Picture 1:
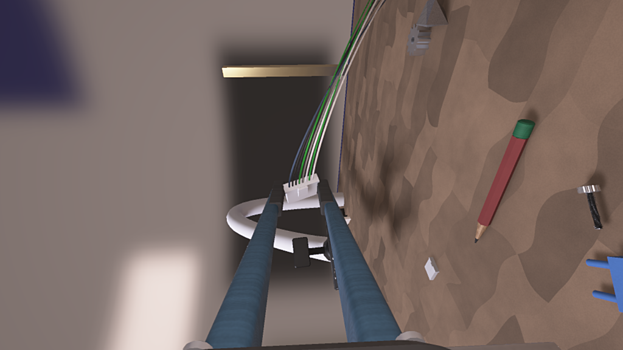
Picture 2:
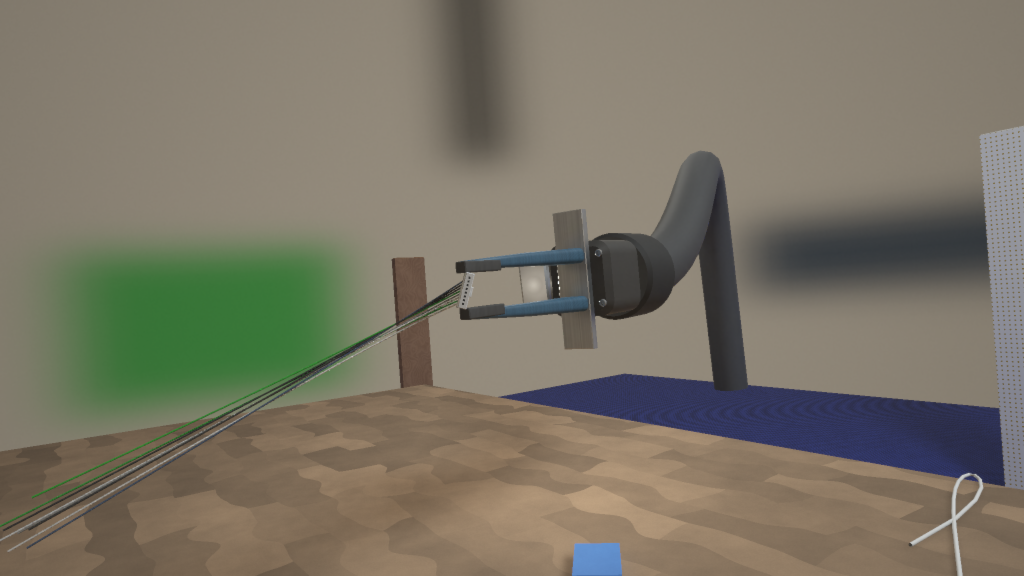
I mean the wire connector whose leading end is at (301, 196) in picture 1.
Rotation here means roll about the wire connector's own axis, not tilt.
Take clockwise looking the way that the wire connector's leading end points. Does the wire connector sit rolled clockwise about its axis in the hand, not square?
No
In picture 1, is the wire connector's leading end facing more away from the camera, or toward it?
Away
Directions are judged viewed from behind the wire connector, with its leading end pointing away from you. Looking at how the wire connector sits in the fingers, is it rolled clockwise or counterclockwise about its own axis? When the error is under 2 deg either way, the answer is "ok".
Counterclockwise
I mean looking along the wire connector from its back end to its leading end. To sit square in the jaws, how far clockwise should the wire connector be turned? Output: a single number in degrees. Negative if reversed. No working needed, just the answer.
19
